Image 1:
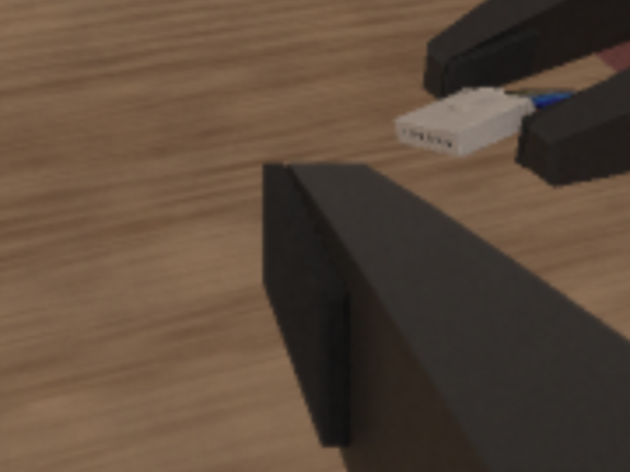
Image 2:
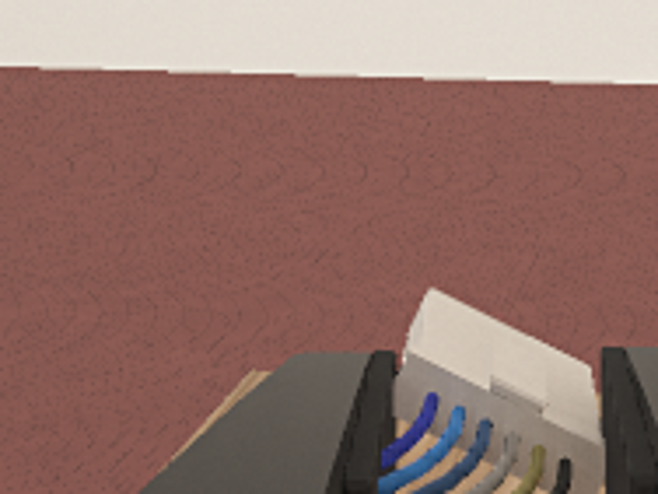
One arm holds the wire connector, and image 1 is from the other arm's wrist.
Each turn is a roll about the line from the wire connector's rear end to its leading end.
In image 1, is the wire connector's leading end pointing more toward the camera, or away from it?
toward

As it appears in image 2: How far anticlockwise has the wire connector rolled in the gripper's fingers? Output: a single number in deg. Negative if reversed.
-27

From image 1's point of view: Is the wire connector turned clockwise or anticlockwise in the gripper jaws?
anticlockwise

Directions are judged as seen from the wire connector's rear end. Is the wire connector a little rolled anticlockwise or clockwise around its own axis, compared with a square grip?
clockwise

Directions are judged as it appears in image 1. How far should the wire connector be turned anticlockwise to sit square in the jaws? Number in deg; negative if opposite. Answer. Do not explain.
-27
